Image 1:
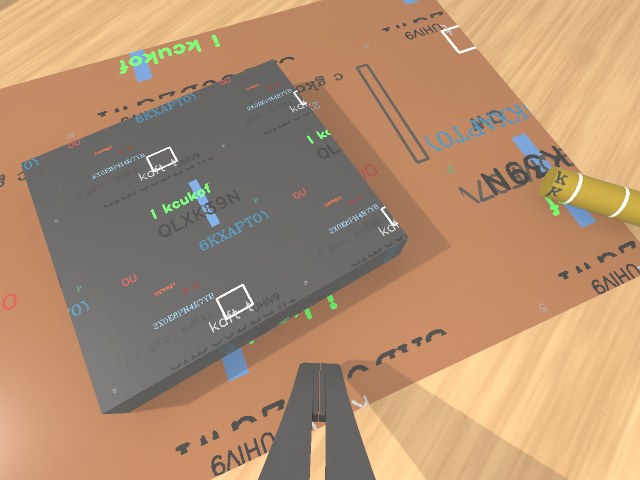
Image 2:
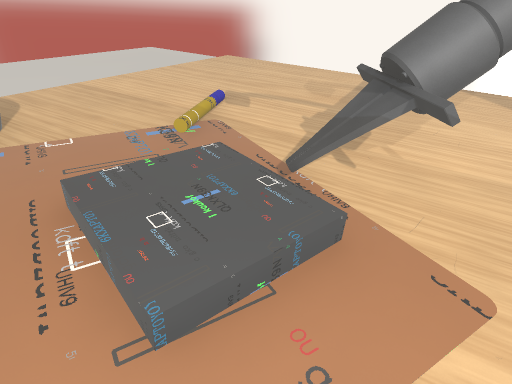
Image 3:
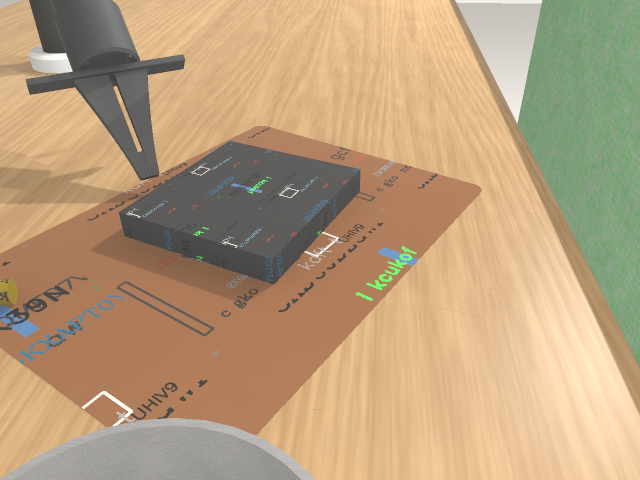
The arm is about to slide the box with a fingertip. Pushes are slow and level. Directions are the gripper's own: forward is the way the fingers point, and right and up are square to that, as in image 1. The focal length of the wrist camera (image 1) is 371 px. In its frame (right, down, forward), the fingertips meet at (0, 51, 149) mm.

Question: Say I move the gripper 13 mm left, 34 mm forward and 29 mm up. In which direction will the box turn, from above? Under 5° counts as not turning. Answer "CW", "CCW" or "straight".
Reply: CCW

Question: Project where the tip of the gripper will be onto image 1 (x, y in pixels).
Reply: (292, 260)

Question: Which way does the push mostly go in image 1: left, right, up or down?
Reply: up

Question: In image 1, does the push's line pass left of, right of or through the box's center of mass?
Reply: Right of it

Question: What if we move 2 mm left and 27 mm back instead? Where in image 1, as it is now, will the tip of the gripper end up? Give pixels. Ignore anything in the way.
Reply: (314, 426)

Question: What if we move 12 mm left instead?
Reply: (290, 365)

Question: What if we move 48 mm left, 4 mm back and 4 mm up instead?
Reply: (195, 363)

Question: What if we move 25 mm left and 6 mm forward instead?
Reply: (260, 353)

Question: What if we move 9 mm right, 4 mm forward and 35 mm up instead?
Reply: (345, 288)
